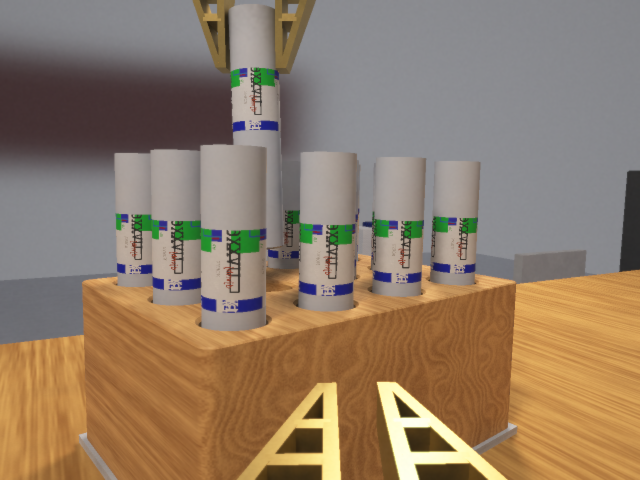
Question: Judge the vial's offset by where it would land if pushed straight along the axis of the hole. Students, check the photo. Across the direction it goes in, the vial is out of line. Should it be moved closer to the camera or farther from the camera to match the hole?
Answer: Closer

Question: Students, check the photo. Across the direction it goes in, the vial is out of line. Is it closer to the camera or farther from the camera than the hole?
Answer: Farther

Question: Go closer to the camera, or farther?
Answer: Closer.

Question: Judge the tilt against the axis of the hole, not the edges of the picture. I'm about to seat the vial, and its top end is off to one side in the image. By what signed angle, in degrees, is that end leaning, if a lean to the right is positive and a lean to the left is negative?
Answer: -2°

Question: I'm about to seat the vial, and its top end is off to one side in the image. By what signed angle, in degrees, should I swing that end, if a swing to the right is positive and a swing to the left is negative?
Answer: 2°

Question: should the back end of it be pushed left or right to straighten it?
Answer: right

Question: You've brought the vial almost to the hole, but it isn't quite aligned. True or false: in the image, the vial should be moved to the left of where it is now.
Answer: False
